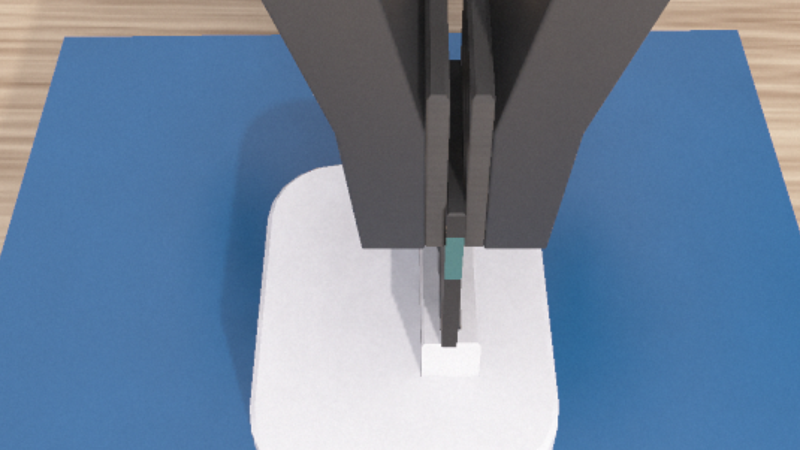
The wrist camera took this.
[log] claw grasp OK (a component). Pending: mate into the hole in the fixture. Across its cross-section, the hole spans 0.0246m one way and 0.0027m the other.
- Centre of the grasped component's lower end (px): (447, 272)
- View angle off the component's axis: 32 degrees

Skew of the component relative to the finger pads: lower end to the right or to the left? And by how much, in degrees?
0 degrees
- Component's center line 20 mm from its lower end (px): (451, 191)
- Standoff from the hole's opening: 0.7 mm
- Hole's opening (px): (447, 255)

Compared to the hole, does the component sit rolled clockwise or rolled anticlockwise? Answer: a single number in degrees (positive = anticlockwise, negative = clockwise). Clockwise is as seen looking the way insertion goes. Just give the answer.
-1
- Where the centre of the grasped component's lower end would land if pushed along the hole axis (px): (447, 275)

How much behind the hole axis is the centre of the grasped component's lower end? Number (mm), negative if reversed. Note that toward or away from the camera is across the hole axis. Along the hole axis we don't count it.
-3.5

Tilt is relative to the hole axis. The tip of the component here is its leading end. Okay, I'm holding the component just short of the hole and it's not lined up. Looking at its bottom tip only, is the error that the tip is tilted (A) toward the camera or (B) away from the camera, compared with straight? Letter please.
B

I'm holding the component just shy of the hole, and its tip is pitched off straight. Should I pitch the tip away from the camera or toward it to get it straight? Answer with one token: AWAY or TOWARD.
TOWARD
